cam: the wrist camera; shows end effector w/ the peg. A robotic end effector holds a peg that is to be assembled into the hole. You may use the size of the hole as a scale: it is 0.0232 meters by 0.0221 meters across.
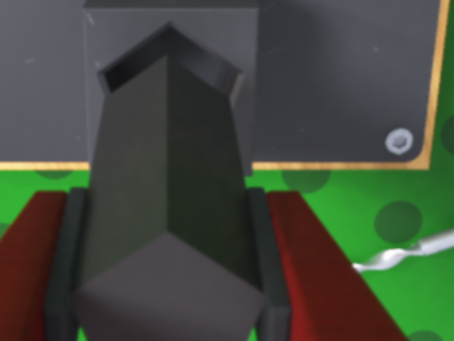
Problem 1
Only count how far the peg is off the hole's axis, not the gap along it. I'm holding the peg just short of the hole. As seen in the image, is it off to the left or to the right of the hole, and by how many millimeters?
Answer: To the left, 1 mm

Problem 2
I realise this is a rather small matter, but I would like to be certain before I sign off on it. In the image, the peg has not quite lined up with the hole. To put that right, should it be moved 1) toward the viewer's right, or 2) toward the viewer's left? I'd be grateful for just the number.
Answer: 1

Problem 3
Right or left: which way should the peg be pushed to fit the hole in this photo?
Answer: It should be pushed to the right.

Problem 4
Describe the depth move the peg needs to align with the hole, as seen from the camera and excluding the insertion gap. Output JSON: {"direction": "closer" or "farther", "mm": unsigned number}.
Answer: {"direction": "farther", "mm": 1}
